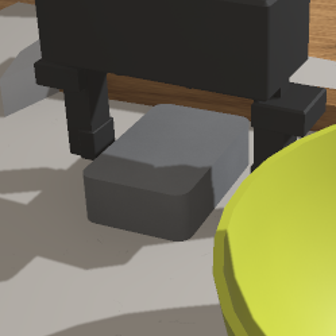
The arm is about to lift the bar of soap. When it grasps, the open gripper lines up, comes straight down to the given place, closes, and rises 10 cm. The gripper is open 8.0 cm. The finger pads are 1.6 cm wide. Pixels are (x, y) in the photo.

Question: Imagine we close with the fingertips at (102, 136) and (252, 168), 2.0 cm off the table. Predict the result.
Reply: It's held firmly, and lifts cleanly.
